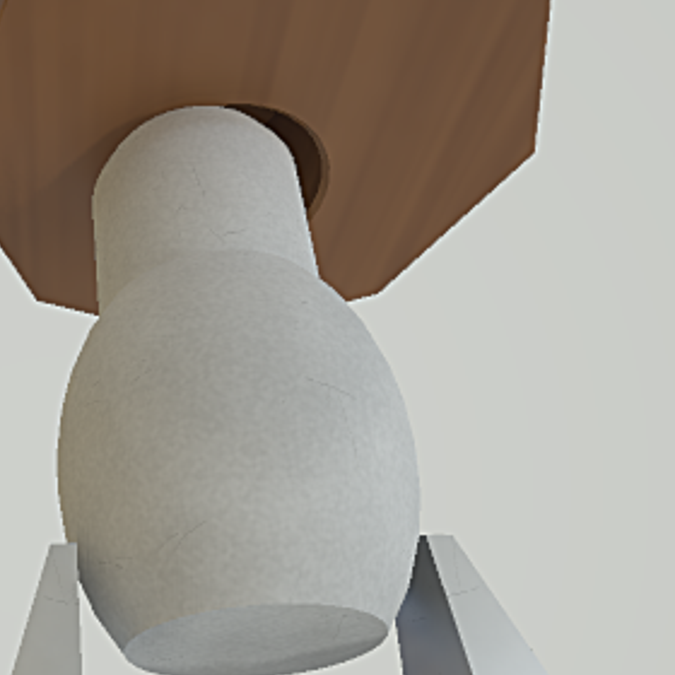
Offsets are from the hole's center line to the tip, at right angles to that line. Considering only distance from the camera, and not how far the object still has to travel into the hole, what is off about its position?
It is too close to the camera
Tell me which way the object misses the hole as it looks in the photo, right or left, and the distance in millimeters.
Left, 3.9 millimeters
